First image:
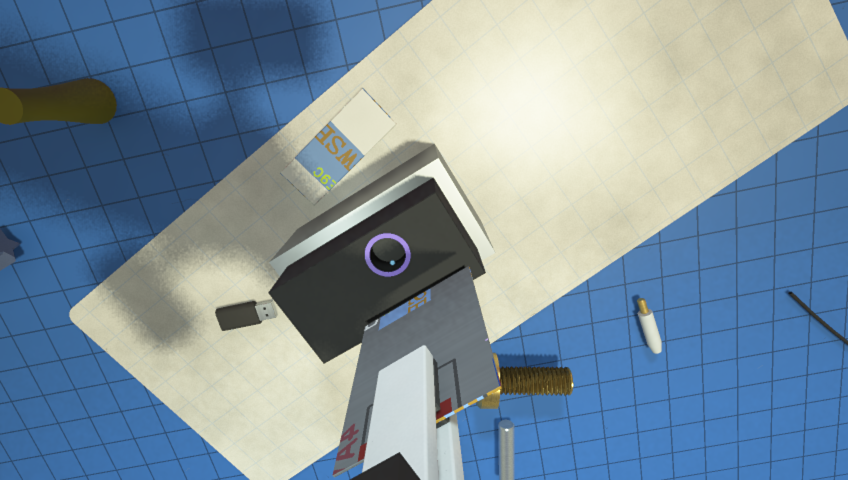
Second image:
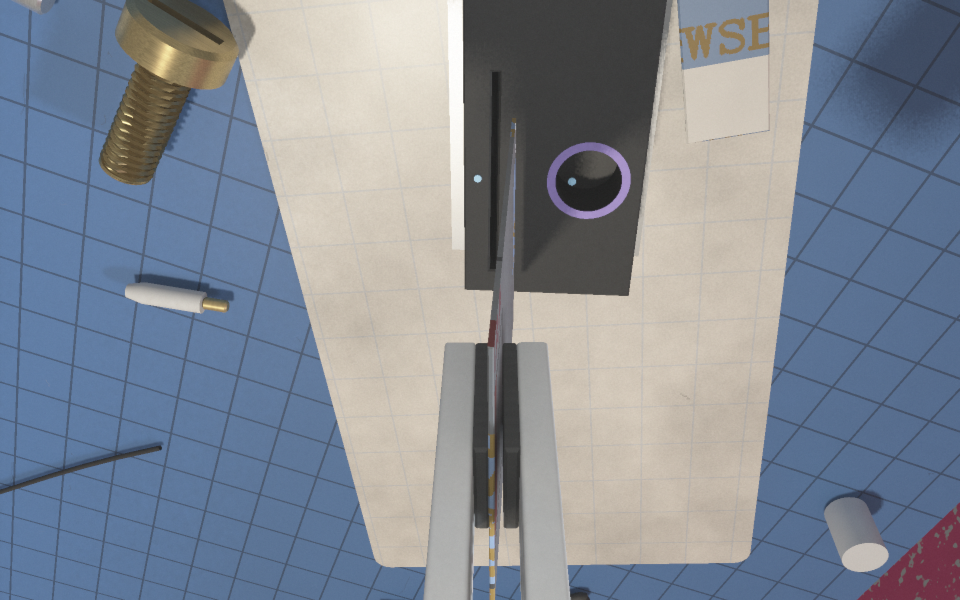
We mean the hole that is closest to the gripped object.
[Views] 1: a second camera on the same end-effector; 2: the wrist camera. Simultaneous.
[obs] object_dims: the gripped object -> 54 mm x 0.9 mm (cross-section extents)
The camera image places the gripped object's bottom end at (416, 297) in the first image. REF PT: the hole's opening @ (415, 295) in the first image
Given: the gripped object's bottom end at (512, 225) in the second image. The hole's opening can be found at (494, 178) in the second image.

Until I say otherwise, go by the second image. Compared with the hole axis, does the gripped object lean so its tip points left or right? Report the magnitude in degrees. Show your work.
Tip at (512, 225)
50 mm back along its center line: (502, 348)
If it were straight, that would be at (504, 349)
The difference has a component of 1.5 px left
At about 5.31 px/mm, that's 1.5 / 5.31 = 0.3 mm
Its rear end leans asin(0.3 / 50) = 0° that way
So: 0 degrees

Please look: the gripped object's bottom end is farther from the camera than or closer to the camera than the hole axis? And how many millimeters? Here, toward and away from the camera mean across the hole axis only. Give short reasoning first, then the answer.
The second image: tip at (512, 225), hole at (494, 178)
The first image: tip at (416, 297), hole at (415, 295)
Let g be the gap along the axis, d the offset away from the second image's camera, and s the offset to the right in the second image
s ≈ 5.8 mm
In the second image it looks 10.5 mm out along the axis: 0.42 g + 0.91 d - 0.03 s = 10.5
In the first image it looks 0.8 mm out along the axis: 0.42 g - 0.45 d - 0.79 s = 0.8
Solving: g = 17.0 mm, d = 3.9 mm
So: Farther, 3.9 mm

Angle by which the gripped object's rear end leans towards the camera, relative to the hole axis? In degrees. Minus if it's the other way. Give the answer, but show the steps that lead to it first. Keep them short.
If it were straight, the gripped object would be seen about 28° from end-on
It's seen about 28° from end-on
Its rear end leans 28 - 28 = 0°
So: 0

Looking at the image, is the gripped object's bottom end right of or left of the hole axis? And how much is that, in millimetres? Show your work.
Tip at (512, 225), hole at (494, 178)
Gap along the axis ≈ 17.0 mm
Pushed straight in, it lands at (515, 194)
Its miss has a component of 22.3 px right
Scale that way ≈ 3.87 px/mm
Offset = 22.3 / 3.87 = 5.8 mm
So: Right, 5.8 mm

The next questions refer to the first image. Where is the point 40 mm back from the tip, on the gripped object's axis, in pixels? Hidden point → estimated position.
(415, 345)

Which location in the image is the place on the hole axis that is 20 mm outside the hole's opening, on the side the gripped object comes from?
(414, 314)

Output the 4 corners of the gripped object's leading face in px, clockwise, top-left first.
(367, 324), (465, 267), (466, 269), (369, 326)

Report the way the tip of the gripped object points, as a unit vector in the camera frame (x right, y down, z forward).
[-0.01, -0.31, 0.95]

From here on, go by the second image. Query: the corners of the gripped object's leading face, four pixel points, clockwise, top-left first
(512, 123), (516, 123), (513, 313), (510, 312)

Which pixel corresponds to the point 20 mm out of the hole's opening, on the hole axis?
(489, 214)

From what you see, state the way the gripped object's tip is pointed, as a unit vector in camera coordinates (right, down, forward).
[0.07, -0.55, 0.83]

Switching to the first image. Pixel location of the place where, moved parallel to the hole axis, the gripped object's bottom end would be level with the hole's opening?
(416, 282)

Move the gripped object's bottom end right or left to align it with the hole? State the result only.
Left
